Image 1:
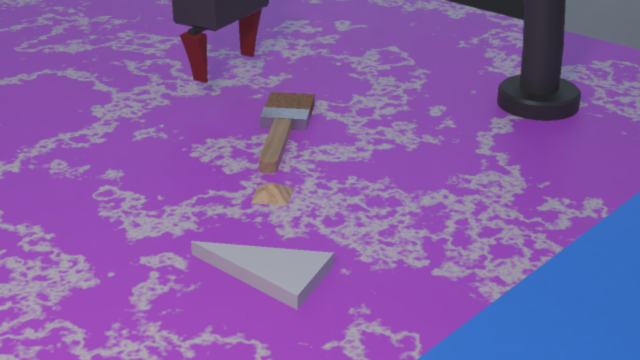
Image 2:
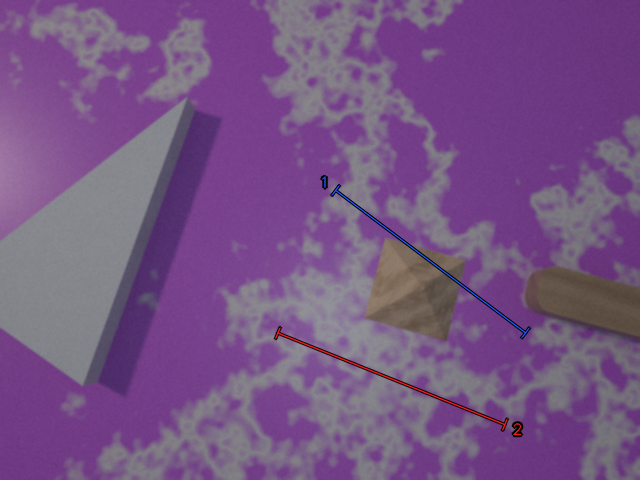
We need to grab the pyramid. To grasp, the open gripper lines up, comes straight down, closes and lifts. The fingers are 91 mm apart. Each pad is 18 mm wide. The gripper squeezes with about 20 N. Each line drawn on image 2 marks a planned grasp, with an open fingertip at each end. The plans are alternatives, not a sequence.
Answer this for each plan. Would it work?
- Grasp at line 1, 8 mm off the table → No
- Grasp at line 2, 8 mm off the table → No
